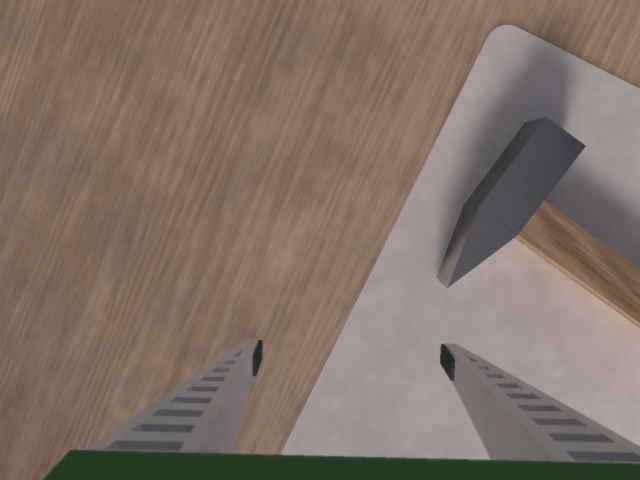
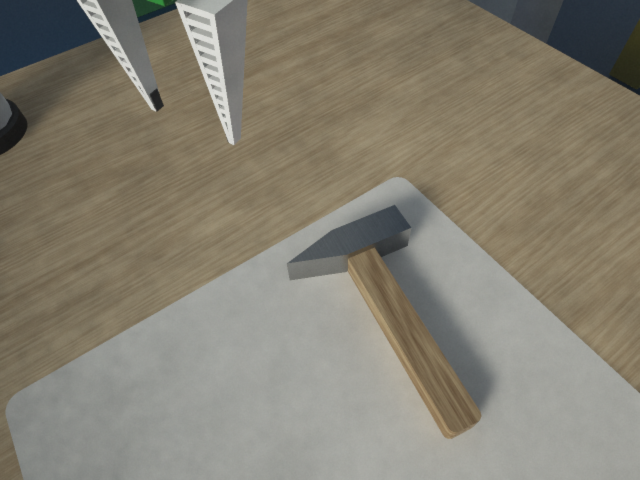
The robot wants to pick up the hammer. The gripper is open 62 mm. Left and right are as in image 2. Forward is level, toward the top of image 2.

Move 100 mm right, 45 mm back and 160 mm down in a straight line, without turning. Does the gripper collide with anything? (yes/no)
yes
